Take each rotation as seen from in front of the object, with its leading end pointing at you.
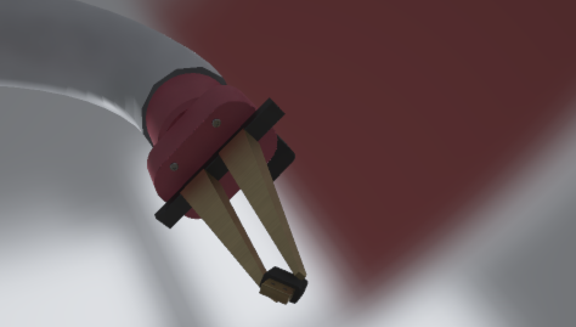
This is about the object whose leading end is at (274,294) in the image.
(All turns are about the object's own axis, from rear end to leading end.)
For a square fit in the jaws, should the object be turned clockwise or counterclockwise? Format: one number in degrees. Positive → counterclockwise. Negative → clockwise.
-25
